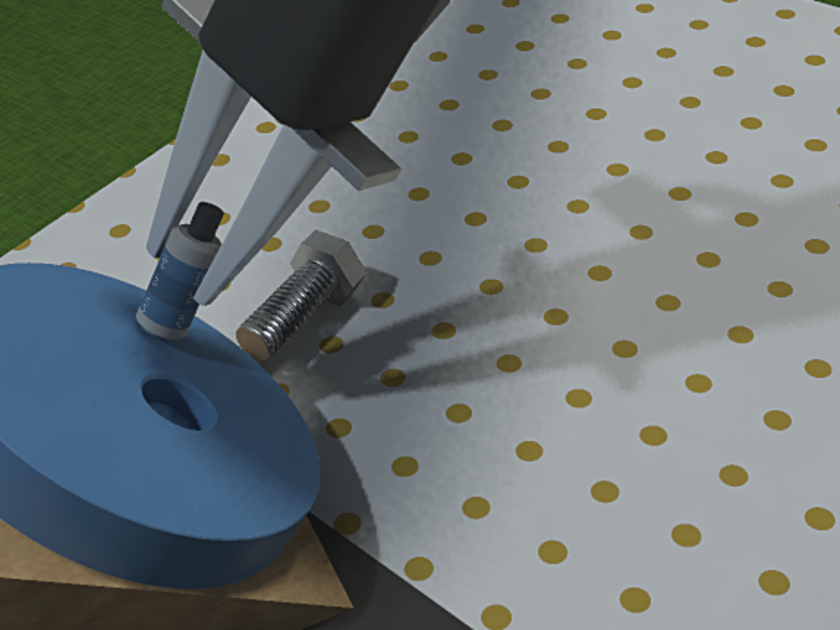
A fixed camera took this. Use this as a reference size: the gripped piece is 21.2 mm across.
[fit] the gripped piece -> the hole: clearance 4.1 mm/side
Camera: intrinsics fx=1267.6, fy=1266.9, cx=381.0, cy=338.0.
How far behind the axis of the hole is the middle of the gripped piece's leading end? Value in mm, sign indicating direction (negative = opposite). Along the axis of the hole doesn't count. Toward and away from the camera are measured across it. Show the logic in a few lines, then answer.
Leading end at (159, 328), hole at (179, 401)
Gap along the axis ≈ 2.6 mm
Pushed straight in, it lands at (157, 333)
Its miss has a component of 48.2 px away from the viewer
Scale that way ≈ 1.25 px/mm
Offset = 48.2 / 1.25 = 38.6 mm
=> 38.6

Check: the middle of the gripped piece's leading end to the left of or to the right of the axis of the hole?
Left

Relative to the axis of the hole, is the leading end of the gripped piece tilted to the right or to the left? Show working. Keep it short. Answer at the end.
Leading end at (159, 328)
50 mm back along its center line: (206, 220)
If it were straight, that would be at (218, 227)
The difference has a component of 14.3 px to the left
At about 2.64 px/mm, that's 14.3 / 2.64 = 5.4 mm
Its rear end leans asin(5.4 / 50) = 6° that way, so its leading end points to the right
=> Right

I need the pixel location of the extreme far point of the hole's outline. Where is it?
(188, 384)

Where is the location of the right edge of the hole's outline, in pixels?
(213, 421)

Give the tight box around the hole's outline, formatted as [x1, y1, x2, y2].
[143, 376, 214, 428]

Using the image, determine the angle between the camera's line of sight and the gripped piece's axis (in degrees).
64°

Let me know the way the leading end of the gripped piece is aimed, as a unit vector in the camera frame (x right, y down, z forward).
[-0.42, 0.82, 0.38]
